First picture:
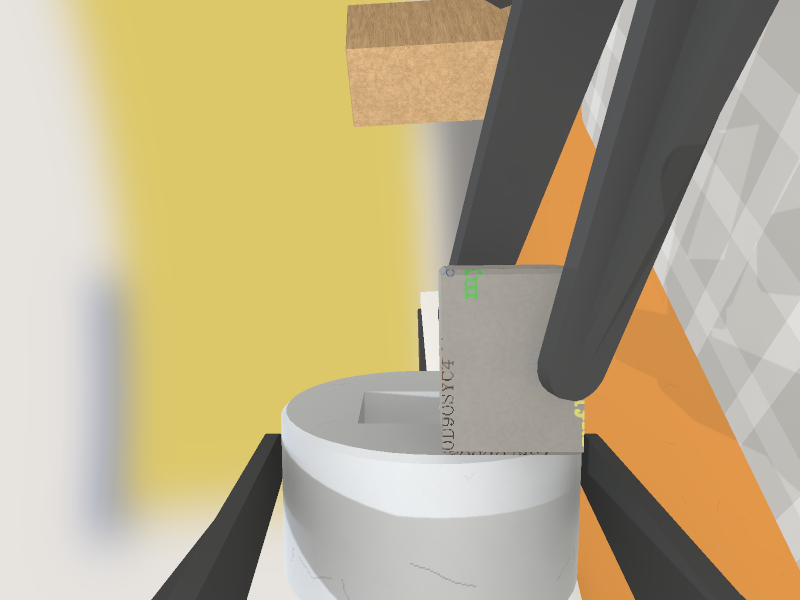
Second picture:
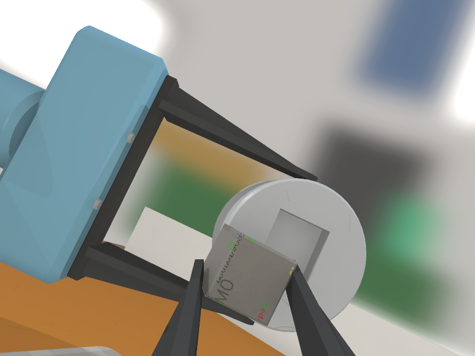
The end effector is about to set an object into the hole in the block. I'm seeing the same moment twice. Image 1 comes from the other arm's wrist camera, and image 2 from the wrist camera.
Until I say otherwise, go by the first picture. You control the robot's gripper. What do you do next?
Roll the object 3 degrees anticlockwise, as seen from its tail end. Move the object 19.0 mm to the left and 20.5 mm further from the camera. Then push it straight in.
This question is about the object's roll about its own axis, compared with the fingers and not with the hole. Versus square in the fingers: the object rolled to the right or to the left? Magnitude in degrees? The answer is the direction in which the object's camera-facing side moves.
27 degrees left
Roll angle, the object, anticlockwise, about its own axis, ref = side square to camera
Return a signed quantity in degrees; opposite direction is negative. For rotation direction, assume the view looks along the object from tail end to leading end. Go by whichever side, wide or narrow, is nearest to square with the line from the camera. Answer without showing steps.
7
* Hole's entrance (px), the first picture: [416, 406]
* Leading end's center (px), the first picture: [503, 434]
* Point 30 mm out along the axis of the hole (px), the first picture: [417, 281]
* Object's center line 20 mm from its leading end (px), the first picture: [503, 336]
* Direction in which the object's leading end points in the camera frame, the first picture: [0.02, 1.00, 0.09]
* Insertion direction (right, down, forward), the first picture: [0.00, 0.99, 0.11]
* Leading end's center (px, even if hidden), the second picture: [235, 261]
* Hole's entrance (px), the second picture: [294, 246]
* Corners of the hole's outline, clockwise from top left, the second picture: [280, 208], [330, 231], [307, 284], [256, 261]
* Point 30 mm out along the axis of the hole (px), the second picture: [319, 259]
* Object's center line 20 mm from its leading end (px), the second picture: [245, 270]
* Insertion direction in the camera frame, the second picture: [-0.16, 0.03, 0.99]
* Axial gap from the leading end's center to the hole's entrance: 0.6 mm
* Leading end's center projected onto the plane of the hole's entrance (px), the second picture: [235, 260]
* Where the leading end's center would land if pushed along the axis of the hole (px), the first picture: [503, 437]
